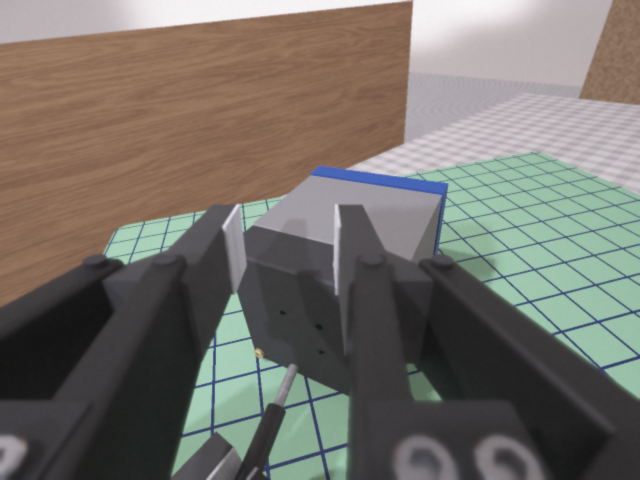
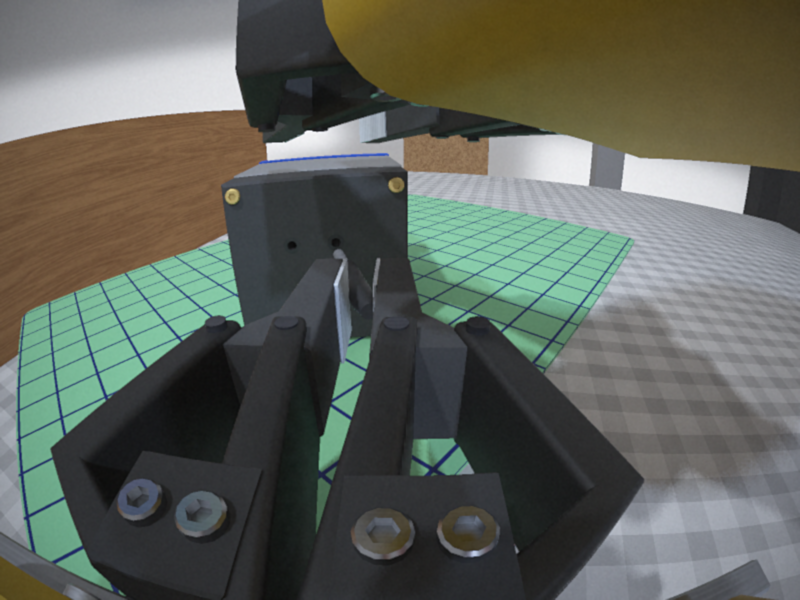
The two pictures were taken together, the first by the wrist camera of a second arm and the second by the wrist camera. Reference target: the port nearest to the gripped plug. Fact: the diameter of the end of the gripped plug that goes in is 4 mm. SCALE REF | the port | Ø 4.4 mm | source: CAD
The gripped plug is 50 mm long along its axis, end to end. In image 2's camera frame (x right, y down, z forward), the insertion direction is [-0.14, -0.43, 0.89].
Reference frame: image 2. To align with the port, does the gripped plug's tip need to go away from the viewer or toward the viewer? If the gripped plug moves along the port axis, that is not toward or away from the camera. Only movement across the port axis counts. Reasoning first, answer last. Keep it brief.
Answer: Image 2: tip at (338,253), port at (336,242)
Image 1: tip at (294,366), port at (319,327)
Let g be the gap along the axis, d the offset away from image 2's camera, and s the offset to the right in image 2
s ≈ 1.2 mm
In image 2 it looks 4.3 mm out along the axis: 0.29 g + 0.96 d - 0.01 s = 4.3
In image 1 it looks 18.3 mm out along the axis: 0.84 g + 0.51 d - 0.17 s = 18.3
Solving: g = 23.6 mm, d = -2.6 mm
=> Away
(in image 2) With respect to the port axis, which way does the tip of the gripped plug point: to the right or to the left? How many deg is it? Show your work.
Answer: Tip at (338,253)
30 mm back along its center line: (354,283)
If it were straight, that would be at (337,284)
The difference has a component of 17.1 px to the right
At about 3.15 px/mm, that's 17.1 / 3.15 = 5.4 mm
Its rear end leans asin(5.4 / 30) = 10° that way, so its tip points to the left
=> 10 degrees left
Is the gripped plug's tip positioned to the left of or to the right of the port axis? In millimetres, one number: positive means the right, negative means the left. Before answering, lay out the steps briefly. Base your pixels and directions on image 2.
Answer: Tip at (338,253), port at (336,242)
Gap along the axis ≈ 23.6 mm
Pushed straight in, it lands at (338,236)
Its miss has a component of 2.6 px to the right
Scale that way ≈ 2.24 px/mm
Offset = 2.6 / 2.24 = 1.2 mm
=> 1.2
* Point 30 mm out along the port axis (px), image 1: (283,381)
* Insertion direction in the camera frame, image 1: [0.47, -0.54, 0.70]
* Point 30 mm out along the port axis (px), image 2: (334,266)
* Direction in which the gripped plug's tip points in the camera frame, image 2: [-0.31, -0.42, 0.85]
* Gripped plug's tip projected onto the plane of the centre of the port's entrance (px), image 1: (321,324)
